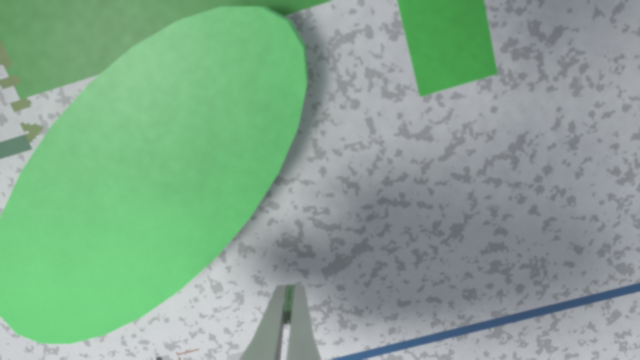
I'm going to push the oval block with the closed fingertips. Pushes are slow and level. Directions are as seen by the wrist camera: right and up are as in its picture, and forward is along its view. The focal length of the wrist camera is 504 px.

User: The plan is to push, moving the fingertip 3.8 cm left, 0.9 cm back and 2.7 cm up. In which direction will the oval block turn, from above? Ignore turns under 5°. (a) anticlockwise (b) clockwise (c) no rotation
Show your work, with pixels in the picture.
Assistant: The push goes from (290, 290) to (164, 207).
In the picture, it goes mostly left.
The center of mass is at (146, 185). Projected to the push's height, it's at (142, 189).
The push's line passes through the center of mass.
Pushing left, through the center of mass, slides it with almost no turn.
Answer: c

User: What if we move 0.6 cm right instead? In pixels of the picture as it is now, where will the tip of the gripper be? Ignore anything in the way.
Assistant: (309, 290)

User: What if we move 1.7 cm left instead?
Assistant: (237, 290)
